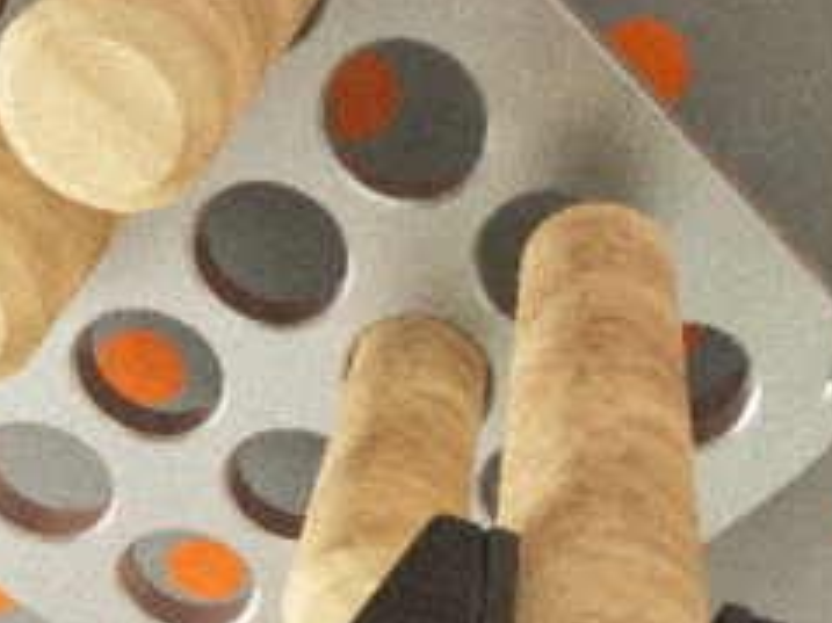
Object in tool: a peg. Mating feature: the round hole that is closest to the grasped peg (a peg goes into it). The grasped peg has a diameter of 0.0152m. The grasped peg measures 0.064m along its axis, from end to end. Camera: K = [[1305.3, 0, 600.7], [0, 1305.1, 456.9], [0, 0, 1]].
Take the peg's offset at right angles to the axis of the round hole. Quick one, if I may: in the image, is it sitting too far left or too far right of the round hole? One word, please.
right

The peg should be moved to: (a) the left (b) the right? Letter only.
a

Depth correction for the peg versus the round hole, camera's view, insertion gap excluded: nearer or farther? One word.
farther

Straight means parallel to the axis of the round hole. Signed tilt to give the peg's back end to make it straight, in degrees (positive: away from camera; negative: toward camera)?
-4°

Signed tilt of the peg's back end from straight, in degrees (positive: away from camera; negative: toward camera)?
+4°
